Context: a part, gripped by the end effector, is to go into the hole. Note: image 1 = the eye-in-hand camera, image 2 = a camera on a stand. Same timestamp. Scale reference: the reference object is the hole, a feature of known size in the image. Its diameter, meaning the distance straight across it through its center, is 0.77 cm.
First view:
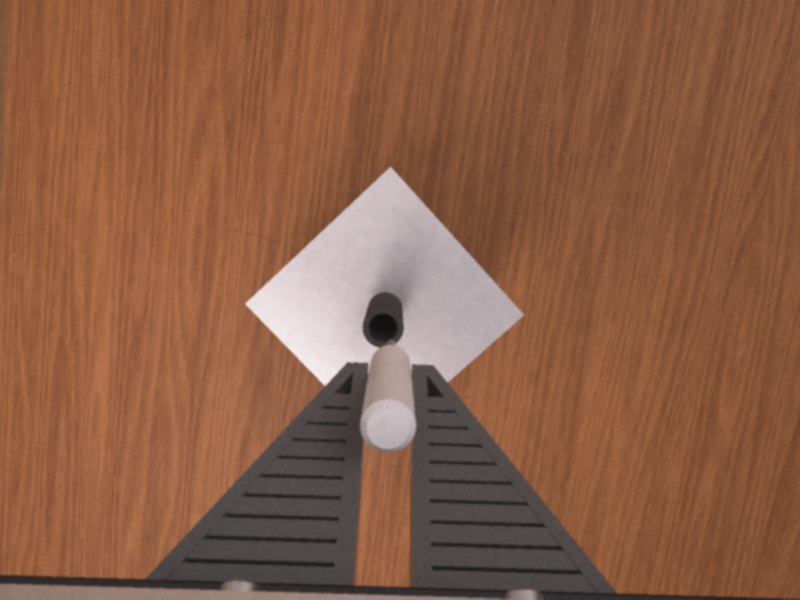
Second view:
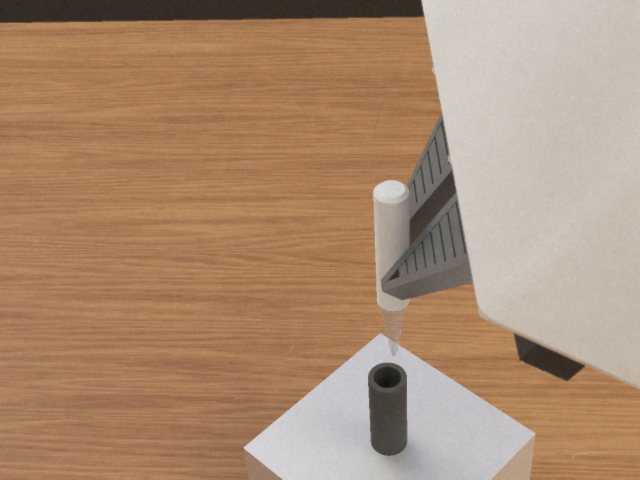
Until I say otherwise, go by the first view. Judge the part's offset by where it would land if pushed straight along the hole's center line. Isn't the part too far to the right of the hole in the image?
Yes

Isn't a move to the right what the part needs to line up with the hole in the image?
No

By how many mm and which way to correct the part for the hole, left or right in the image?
2.2 mm left

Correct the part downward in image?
No

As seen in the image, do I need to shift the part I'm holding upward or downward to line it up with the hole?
upward

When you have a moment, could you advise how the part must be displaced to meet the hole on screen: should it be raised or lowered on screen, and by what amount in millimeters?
Raised, 2.3 mm
